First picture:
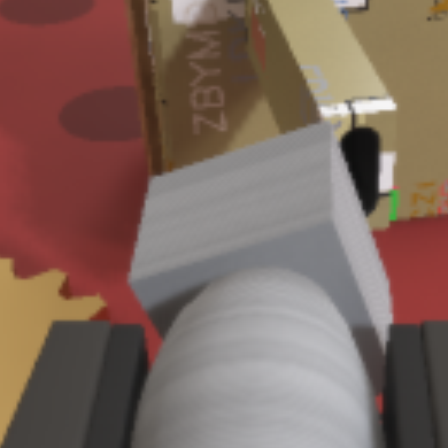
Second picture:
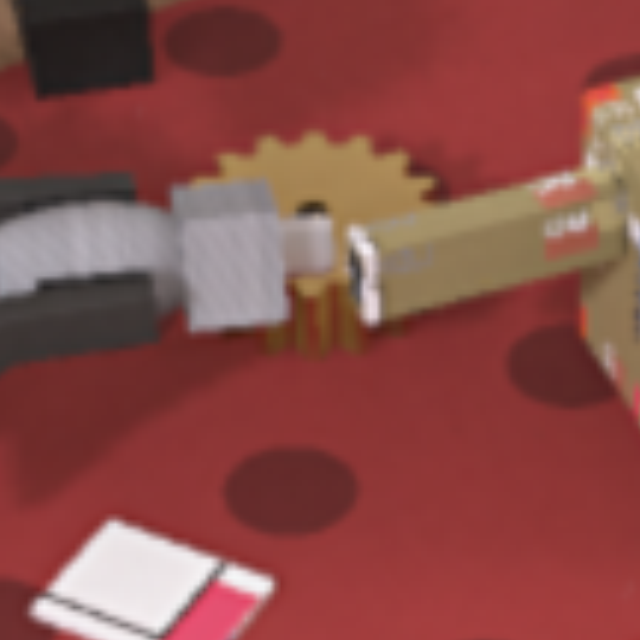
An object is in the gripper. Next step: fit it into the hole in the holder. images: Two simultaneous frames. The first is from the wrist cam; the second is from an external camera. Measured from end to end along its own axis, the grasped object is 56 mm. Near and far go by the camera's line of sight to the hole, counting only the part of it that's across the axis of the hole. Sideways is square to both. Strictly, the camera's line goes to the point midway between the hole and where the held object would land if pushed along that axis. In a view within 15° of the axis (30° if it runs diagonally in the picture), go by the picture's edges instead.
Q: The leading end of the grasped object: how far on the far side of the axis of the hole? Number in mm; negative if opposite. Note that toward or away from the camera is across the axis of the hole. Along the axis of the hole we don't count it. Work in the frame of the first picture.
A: -3.9
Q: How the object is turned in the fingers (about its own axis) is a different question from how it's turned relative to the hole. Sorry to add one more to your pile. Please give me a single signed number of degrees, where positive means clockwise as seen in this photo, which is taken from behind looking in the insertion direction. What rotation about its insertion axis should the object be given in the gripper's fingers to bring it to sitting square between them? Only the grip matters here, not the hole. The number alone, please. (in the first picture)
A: 19
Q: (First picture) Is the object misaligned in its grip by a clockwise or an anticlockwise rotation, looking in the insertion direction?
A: Anticlockwise
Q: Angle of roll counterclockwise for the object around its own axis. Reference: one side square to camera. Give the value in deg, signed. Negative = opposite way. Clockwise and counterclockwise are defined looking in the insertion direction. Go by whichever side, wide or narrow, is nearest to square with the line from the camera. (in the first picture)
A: +23
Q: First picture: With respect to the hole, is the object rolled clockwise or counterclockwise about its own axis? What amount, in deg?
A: 19° counterclockwise
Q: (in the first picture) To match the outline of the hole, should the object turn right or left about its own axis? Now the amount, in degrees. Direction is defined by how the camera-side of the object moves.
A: 19° right
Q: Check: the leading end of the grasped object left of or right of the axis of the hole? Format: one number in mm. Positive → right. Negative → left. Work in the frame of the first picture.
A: -8.0
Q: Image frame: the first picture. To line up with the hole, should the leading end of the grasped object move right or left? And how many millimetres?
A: 8.0 mm right
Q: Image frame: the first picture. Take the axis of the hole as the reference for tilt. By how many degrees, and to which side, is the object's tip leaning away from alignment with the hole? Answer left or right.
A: 12 degrees, right
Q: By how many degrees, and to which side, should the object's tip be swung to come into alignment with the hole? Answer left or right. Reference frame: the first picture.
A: 12 degrees, left
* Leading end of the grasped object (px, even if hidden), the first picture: [277, 182]
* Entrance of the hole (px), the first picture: [358, 175]
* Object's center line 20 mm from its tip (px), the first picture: [272, 300]
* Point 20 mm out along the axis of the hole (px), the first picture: [412, 287]
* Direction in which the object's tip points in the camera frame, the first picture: [0.00, -0.72, 0.70]
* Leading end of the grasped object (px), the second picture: [332, 243]
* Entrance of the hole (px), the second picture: [356, 277]
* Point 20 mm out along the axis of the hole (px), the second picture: [241, 307]
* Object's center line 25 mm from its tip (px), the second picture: [182, 258]
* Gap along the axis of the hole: 0.7 mm
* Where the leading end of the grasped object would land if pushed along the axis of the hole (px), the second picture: [336, 242]
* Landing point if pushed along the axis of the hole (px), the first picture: [275, 178]
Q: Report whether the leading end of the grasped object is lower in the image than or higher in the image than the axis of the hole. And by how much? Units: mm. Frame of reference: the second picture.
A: 6.3 mm higher
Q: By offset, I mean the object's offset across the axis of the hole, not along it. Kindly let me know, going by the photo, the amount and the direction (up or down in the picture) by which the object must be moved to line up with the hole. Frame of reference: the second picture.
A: Down, 6.3 mm
